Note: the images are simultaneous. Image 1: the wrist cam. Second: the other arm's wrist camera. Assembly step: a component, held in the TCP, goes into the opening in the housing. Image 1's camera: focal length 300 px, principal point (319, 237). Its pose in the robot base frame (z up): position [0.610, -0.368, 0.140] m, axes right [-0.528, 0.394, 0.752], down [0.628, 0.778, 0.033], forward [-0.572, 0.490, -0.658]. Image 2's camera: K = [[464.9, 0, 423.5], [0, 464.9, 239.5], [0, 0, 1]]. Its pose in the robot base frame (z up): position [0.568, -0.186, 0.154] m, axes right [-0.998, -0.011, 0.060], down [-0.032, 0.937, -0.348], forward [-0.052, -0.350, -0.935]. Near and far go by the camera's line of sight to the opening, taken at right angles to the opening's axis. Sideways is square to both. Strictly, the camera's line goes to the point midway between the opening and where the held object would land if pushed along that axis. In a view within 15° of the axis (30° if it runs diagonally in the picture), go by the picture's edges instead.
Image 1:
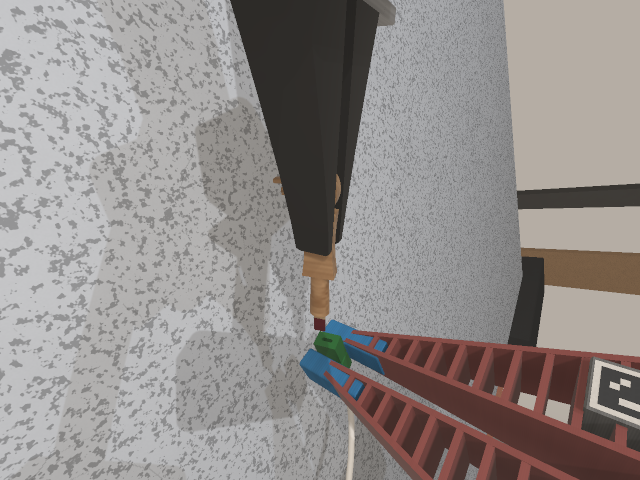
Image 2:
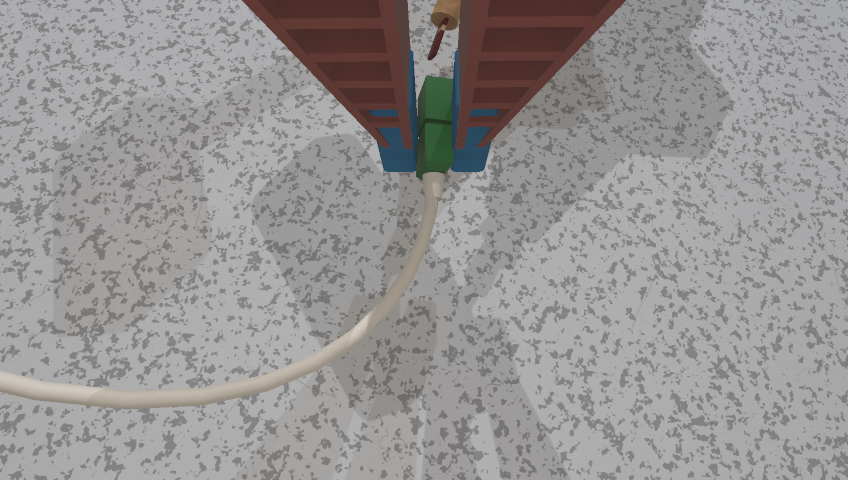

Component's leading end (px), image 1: (319, 329)
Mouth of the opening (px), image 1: (327, 339)
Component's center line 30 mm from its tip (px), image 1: (319, 271)
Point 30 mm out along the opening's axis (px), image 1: (306, 296)
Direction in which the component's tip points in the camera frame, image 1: [0.00, 0.89, 0.46]
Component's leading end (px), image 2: (431, 57)
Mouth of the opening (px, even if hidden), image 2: (435, 88)
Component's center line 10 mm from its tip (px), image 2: (443, 22)
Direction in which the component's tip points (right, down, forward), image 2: [-0.32, 0.94, -0.08]
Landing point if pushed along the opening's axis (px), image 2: (431, 88)
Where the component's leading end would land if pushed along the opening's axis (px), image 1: (325, 341)
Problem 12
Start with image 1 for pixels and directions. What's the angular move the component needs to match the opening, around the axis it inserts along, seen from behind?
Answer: 11 degrees clockwise
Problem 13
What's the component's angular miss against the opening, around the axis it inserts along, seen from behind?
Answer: 11 degrees counterclockwise
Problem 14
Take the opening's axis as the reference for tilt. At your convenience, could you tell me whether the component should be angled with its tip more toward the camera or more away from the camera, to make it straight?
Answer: Away
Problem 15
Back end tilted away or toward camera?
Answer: away
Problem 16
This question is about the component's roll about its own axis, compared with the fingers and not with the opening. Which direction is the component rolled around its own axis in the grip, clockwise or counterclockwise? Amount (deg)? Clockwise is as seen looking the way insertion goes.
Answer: Counterclockwise, 9°
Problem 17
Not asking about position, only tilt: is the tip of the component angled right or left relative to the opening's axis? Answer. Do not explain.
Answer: Left
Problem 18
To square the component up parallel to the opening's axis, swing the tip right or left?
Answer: Right
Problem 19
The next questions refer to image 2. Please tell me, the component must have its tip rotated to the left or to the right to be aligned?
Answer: To the right.
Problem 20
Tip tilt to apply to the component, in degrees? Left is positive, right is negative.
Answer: -18°
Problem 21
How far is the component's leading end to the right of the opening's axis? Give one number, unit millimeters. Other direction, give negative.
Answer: -1.1
